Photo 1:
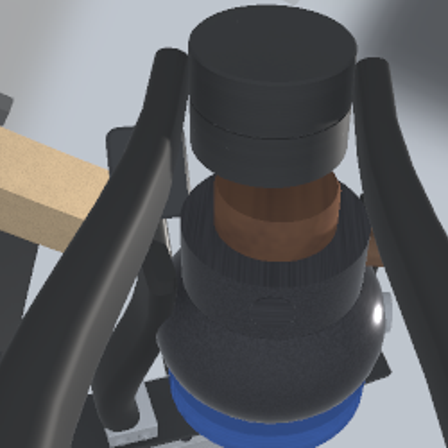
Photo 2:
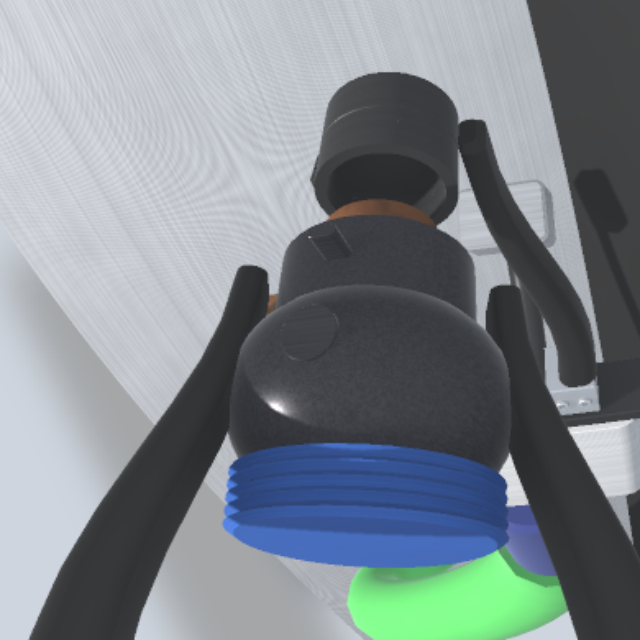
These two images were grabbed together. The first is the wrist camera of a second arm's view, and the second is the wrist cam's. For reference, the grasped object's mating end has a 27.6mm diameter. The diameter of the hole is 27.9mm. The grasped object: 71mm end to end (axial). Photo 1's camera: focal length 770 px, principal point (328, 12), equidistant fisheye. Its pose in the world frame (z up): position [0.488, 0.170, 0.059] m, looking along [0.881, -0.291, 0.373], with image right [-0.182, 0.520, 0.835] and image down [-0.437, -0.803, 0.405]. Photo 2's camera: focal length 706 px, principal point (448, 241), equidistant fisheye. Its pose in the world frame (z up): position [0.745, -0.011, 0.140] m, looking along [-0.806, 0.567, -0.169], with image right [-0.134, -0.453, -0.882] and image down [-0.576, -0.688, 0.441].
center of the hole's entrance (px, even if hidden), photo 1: (268, 138)
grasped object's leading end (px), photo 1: (277, 182)
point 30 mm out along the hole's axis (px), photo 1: (265, 241)
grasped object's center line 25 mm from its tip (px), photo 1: (272, 264)
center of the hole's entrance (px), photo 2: (386, 193)
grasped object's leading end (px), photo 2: (381, 235)
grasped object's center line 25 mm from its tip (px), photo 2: (375, 331)
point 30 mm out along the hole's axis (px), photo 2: (377, 306)
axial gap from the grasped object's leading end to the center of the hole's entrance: 8.3 mm
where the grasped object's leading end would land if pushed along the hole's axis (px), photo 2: (383, 206)
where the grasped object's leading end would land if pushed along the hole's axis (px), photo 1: (279, 151)
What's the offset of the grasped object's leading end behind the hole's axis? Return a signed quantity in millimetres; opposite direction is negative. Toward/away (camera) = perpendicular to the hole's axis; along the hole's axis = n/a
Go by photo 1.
-4.4
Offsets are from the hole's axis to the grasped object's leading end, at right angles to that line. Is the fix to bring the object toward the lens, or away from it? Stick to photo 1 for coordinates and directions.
Away from the lens, 4.4 mm.
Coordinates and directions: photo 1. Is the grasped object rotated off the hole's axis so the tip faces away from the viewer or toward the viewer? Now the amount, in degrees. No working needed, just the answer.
0°
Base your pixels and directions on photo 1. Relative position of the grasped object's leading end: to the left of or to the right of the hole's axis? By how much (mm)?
2.3 mm right
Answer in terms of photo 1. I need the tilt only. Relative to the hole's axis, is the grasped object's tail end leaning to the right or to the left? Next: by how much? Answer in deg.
1° left
